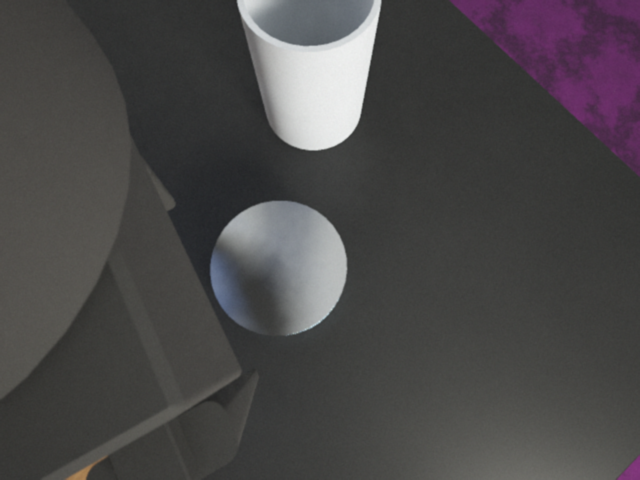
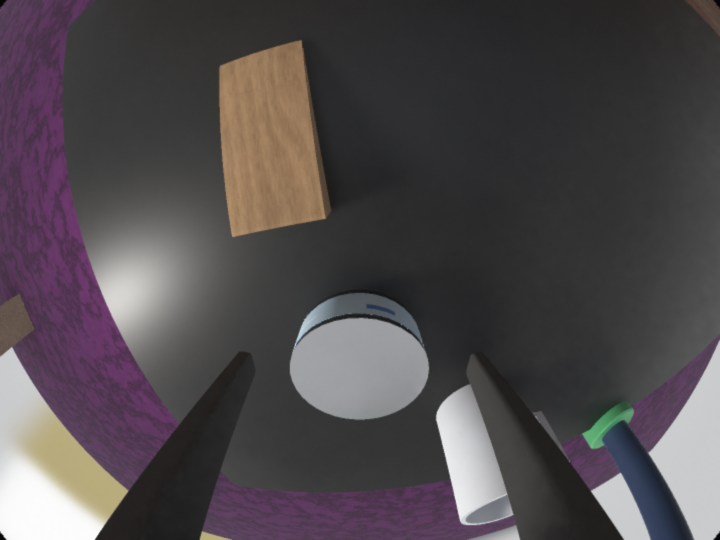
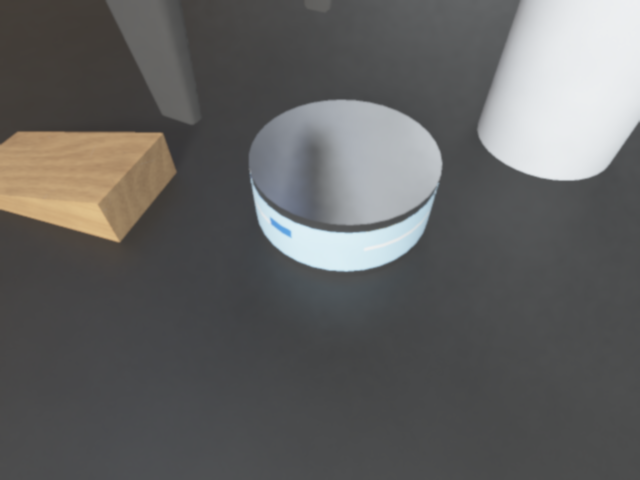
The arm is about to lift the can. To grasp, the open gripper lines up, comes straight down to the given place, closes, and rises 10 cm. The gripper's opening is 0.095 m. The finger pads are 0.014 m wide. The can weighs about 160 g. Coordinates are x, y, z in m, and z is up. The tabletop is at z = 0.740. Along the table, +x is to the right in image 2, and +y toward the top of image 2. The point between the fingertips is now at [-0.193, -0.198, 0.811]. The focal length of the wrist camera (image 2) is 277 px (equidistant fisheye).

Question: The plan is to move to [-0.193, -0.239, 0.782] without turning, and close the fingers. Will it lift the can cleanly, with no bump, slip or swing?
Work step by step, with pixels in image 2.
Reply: Open fingertips: [282, 383] and [439, 383]
Their height above the table: 0.042 m
Way in: clear.
Between the pads: nothing. They close 0.007 m short of it.
Answer: No.

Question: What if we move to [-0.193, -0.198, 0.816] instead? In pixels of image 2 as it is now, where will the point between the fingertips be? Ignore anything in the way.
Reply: [360, 376]

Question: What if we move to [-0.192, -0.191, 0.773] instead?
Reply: [363, 309]

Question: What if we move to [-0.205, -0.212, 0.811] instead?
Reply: [333, 390]

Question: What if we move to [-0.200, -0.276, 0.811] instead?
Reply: [349, 459]
